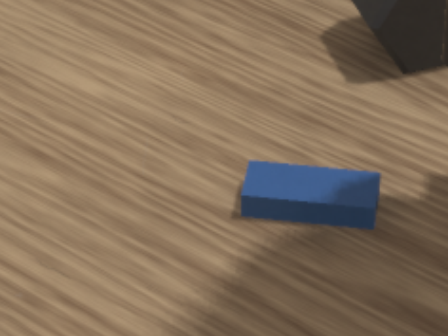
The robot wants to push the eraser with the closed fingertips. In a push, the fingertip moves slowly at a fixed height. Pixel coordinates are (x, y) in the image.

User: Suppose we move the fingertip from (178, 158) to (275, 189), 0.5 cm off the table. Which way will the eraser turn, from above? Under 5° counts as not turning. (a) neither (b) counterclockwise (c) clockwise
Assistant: a
